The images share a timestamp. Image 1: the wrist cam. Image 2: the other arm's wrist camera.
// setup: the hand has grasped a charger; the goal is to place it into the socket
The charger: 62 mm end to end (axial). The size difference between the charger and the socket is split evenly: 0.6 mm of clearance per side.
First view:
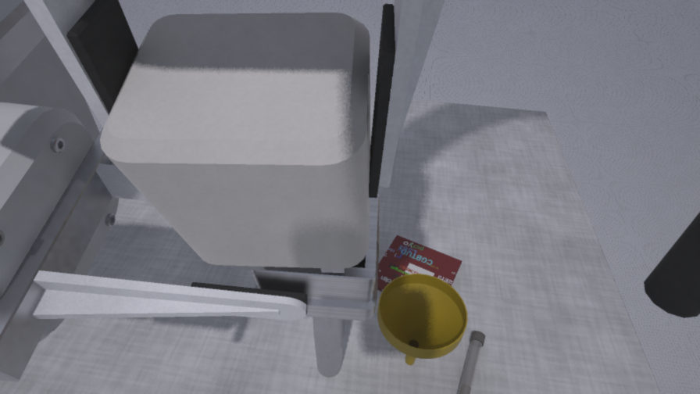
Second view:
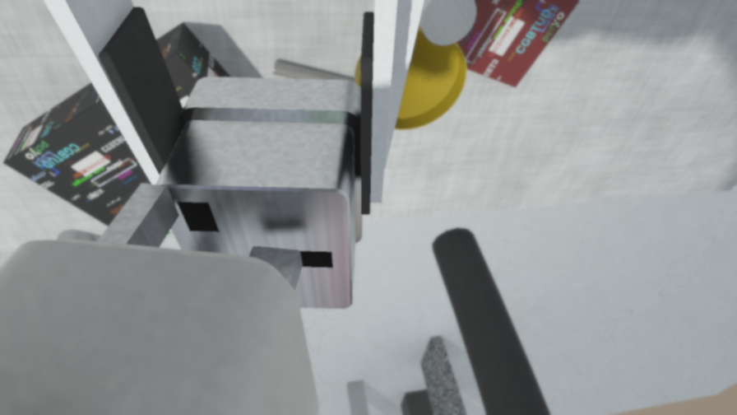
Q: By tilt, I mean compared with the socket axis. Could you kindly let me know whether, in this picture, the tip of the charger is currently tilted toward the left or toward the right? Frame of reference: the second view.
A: The tip is tilted toward the right.

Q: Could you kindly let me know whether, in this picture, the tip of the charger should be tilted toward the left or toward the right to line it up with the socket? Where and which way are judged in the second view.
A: The tip should be tilted toward the left.

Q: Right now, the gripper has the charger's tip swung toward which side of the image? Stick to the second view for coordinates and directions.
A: Right

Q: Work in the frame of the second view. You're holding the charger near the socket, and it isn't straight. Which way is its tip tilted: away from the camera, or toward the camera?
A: away

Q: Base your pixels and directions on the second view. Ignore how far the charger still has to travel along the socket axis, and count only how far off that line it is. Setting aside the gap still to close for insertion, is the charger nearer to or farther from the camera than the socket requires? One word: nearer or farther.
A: nearer

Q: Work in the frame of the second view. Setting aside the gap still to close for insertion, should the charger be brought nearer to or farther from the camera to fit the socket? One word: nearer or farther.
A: farther

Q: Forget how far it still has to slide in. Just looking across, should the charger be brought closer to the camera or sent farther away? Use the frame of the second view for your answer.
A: farther away

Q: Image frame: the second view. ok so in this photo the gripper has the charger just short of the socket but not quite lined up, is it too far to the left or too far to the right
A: too far to the left
